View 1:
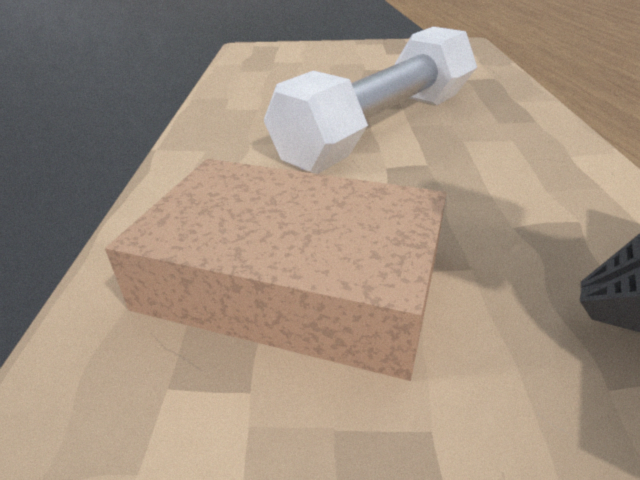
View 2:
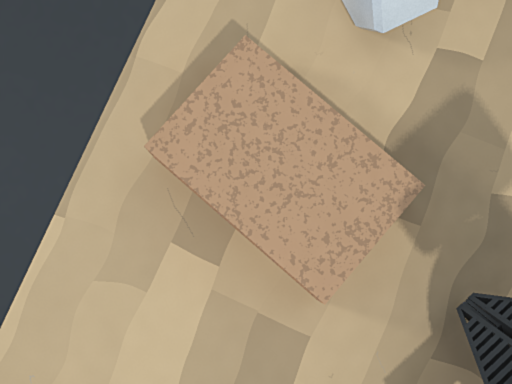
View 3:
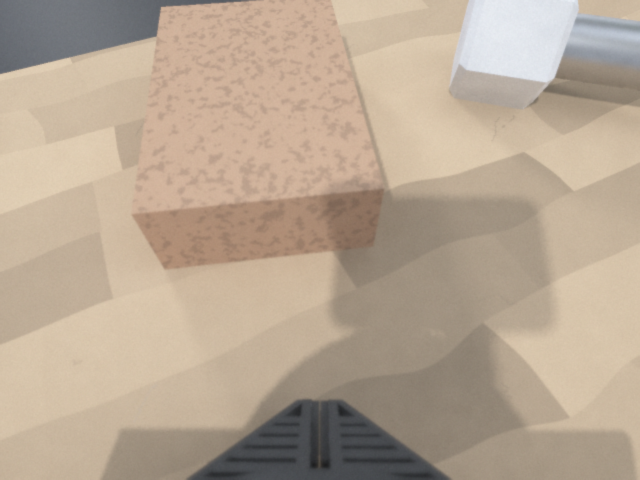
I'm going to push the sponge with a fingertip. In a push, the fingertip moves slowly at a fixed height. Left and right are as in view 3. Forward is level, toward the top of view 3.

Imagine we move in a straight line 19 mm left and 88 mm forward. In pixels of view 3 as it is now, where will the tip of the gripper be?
[267, 157]

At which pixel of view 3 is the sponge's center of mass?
[257, 115]

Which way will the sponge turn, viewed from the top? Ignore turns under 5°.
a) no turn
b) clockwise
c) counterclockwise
a
